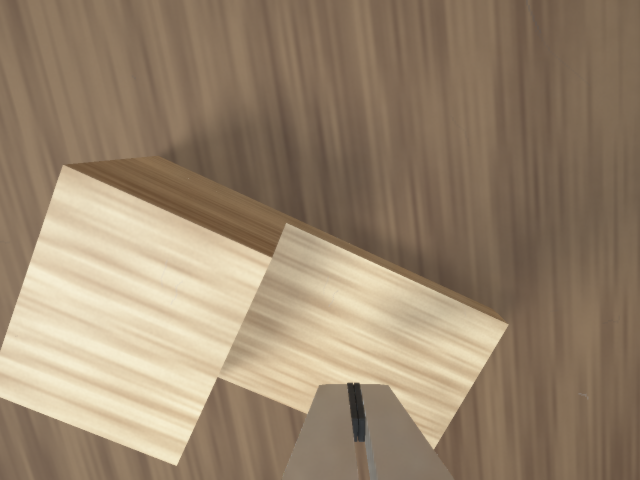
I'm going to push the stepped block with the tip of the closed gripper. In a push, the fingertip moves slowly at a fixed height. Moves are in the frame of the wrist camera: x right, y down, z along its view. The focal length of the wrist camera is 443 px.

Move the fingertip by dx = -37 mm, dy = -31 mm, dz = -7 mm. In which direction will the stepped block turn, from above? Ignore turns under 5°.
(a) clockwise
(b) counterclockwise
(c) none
b

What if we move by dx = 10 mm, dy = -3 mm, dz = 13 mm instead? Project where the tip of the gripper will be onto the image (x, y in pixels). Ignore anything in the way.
(380, 366)

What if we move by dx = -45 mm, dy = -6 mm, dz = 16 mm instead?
(207, 355)
